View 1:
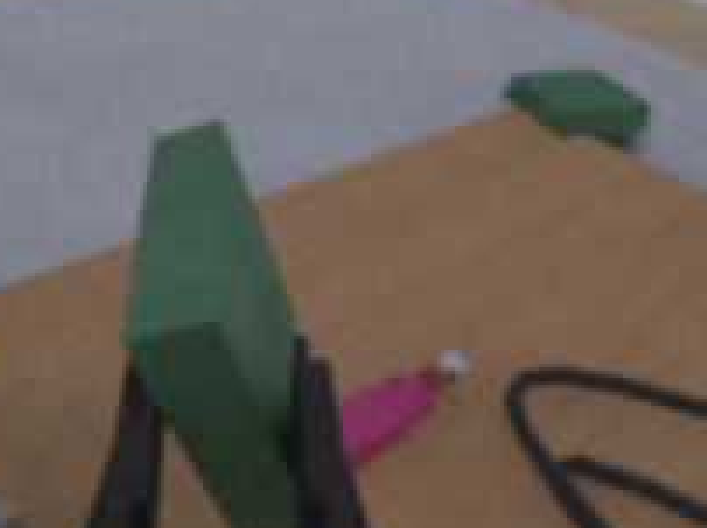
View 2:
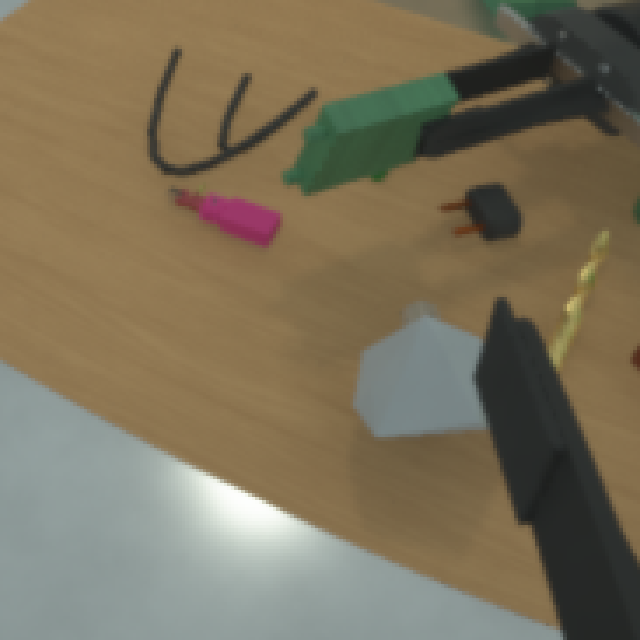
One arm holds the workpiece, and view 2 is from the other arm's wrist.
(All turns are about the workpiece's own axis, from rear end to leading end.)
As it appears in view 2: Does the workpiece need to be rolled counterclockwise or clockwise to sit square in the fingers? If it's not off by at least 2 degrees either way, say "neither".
counterclockwise
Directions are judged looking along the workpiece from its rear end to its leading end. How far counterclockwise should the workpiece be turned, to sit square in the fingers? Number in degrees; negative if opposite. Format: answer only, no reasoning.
-20
